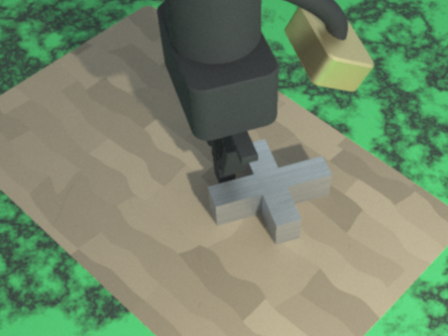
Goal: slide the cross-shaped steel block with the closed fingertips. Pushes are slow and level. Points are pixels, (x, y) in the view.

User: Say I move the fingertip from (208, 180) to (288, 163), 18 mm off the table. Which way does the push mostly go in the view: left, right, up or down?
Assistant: right

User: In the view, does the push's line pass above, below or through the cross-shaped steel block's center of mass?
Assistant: Above it

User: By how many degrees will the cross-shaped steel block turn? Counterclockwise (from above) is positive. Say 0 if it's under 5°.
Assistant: -34
